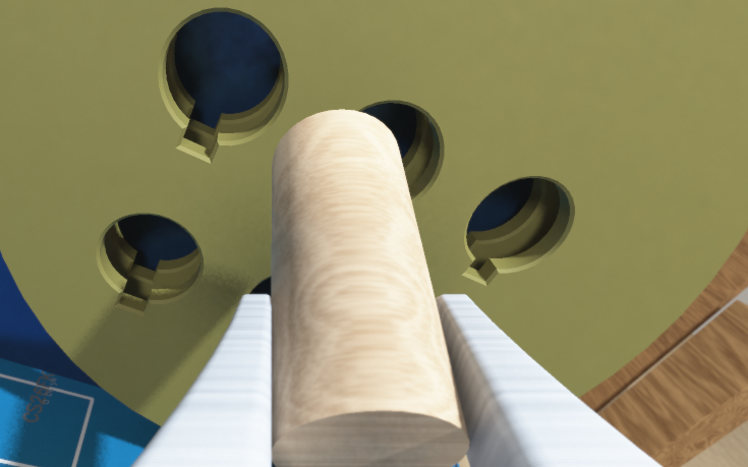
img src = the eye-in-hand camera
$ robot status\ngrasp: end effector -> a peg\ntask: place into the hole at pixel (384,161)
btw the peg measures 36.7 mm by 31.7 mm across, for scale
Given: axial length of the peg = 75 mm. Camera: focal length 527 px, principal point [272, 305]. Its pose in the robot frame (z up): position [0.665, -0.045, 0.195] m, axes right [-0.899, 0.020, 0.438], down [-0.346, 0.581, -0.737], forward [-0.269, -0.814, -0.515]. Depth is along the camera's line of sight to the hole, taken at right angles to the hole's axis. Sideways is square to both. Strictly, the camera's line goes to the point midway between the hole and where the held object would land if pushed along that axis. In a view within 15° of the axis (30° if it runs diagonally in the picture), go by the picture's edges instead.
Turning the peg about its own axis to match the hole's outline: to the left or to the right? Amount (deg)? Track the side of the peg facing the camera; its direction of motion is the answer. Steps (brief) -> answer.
Across its tip, its midline runs from [272, 166] to [397, 167]
Matched to the hole, that would run from [279, 143] to [386, 188]
So it's rolled about 26° to the left
Final answer: 26 degrees right
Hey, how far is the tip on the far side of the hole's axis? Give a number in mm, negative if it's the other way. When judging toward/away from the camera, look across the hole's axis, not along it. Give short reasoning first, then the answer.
Tip at [335, 166], hole at [384, 161]
Gap along the axis ≈ 21.2 mm
Pushed straight in, it lands at [325, 138]
Its miss has a component of 47.4 px nearer to the camera
Scale that way ≈ 3.3 px/mm
Offset = 47.4 / 3.3 = 14.4 mm
Final answer: -14.4
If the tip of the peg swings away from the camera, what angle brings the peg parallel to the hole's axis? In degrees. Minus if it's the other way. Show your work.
Tip at [335, 166]
50 mm back along its center line: [353, 330]
If it were straight, that would be at [372, 274]
The difference has a component of 50.4 px further from the camera
At about 4.41 px/mm, that's 50.4 / 4.41 = 11.4 mm
Its rear end leans asin(11.4 / 50) = 13° that way, so its tip points nearer to the camera
Final answer: 13
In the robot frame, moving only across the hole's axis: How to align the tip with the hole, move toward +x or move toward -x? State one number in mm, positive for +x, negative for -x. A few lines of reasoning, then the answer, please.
Move to the right ≈ 12.4 mm, along [-0.58, -0.01, 0.81]
Move further from the camera ≈ 14.4 mm, along [-0.81, -0.01, -0.58]
x: 12.4 × -0.58 + 14.4 × -0.81 = -18.9 mm
Final answer: -18.9
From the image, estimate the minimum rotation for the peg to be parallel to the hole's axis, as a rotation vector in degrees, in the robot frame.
[15, 0, -5]
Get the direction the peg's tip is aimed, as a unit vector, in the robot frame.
[0.11, -0.96, 0.26]
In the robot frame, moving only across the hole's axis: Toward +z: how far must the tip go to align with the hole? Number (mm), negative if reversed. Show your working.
Move to the right ≈ 12.4 mm, along [-0.58, -0.01, 0.81]
Move further from the camera ≈ 14.4 mm, along [-0.81, -0.01, -0.58]
z: 12.4 × 0.81 + 14.4 × -0.58 = 1.7 mm
Final answer: 1.7
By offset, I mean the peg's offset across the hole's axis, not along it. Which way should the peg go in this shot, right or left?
It should go right.
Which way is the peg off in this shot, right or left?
It's off to the left.
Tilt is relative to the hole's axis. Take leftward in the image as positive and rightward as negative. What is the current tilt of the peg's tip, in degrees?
-9°
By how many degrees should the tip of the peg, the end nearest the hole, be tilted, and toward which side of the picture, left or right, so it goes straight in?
9° to the left
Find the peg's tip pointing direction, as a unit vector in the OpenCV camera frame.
[0.00, -0.79, 0.62]
